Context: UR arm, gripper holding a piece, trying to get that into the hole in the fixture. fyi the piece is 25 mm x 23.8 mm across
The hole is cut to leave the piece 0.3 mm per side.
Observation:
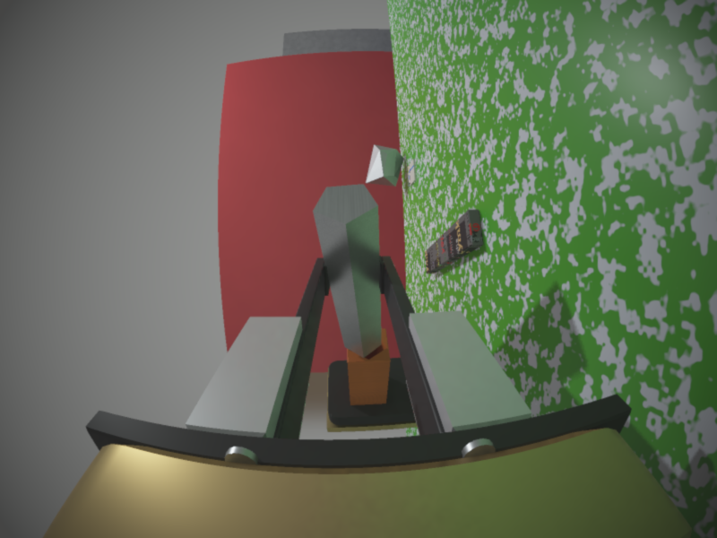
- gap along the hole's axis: 5.1 mm
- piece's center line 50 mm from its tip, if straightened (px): [362, 283]
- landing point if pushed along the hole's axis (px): [362, 345]

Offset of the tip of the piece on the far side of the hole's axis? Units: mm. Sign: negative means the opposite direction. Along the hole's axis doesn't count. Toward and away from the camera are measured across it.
-0.6
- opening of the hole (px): [367, 344]
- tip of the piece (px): [362, 340]

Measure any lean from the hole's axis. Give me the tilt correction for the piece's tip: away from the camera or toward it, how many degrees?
Toward the camera, 15°

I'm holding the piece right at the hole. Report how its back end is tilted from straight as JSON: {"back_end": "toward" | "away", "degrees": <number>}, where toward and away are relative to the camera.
{"back_end": "toward", "degrees": 15}
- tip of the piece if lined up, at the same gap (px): [367, 339]
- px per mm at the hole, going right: 1.4
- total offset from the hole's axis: 3.4 mm
